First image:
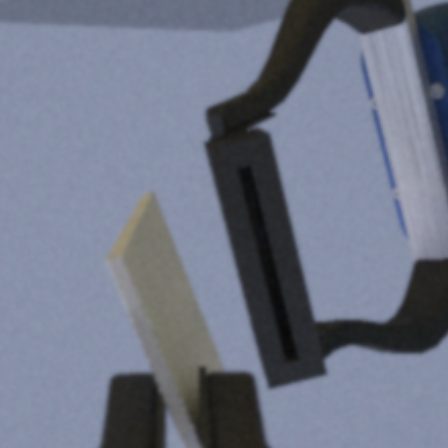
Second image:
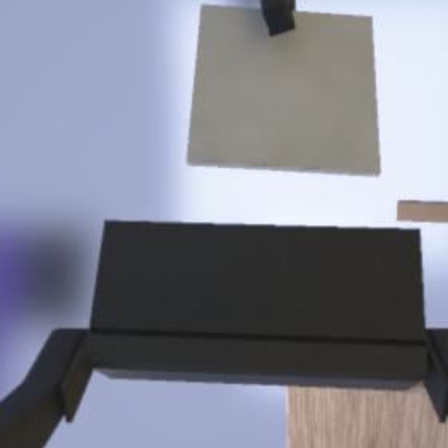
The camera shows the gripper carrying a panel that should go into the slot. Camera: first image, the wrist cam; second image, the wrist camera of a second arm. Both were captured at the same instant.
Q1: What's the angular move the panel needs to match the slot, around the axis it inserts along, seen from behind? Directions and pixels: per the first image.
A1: 6 degrees clockwise
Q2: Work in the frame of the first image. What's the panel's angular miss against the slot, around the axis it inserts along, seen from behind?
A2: 6 degrees counterclockwise
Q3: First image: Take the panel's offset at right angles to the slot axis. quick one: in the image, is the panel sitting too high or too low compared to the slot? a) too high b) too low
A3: b
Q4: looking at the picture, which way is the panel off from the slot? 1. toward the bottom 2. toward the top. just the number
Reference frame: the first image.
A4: 1
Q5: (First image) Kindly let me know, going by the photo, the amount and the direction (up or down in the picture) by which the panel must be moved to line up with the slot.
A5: Up, 1.4 mm
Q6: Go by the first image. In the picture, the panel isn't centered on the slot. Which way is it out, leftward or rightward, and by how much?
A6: Leftward, 19.4 mm
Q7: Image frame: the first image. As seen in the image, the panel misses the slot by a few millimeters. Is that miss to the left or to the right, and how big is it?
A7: To the left, 19.4 mm
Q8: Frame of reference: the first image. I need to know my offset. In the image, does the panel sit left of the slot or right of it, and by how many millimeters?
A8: Left of it, 19.4 mm
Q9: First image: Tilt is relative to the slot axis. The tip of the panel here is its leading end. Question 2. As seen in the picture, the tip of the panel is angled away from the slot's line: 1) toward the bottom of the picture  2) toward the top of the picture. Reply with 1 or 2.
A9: 2
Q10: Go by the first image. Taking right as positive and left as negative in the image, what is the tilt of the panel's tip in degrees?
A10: 3°
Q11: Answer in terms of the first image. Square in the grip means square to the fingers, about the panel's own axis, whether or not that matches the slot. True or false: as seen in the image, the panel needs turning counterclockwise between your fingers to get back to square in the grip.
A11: False
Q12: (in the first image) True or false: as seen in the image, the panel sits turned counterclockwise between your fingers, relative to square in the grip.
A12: True
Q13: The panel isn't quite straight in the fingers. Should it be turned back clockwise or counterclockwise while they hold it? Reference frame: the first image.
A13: It should be turned back clockwise, 20 degrees.
